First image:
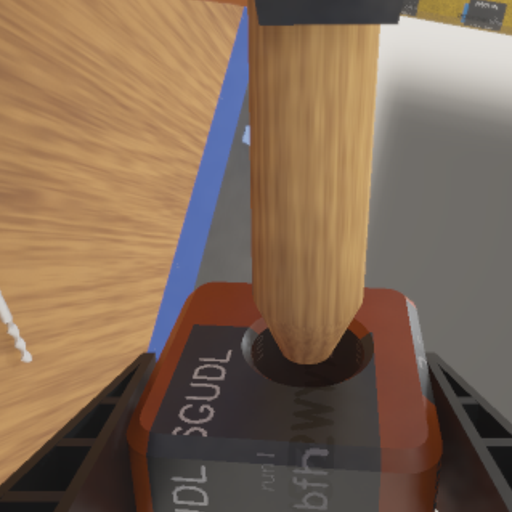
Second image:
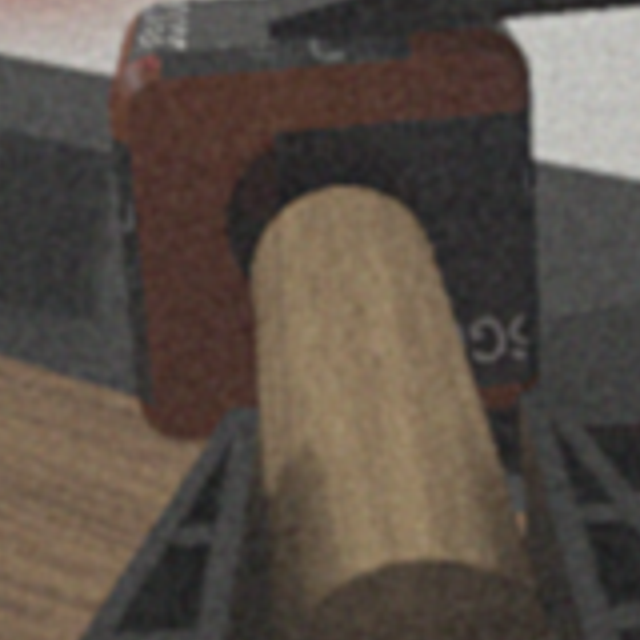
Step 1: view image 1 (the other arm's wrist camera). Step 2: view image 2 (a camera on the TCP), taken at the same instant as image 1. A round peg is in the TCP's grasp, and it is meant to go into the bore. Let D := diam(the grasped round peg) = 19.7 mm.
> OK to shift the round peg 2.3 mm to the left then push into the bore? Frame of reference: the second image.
Yes. It's already straight, so go ahead.
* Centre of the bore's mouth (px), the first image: (307, 342)
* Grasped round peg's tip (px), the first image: (306, 347)
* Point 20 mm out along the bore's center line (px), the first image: (307, 248)
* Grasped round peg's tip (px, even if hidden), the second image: (335, 228)
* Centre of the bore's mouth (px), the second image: (315, 227)
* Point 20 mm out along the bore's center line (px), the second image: (326, 308)
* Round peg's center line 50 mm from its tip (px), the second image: (378, 468)
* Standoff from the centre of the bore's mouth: 0.5 mm
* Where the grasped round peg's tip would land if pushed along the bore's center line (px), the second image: (335, 226)
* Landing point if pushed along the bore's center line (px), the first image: (306, 350)
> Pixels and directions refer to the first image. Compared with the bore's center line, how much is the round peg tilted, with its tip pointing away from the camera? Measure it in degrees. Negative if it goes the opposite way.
0
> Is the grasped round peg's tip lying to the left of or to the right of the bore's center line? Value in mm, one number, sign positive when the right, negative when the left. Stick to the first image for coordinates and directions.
-0.2
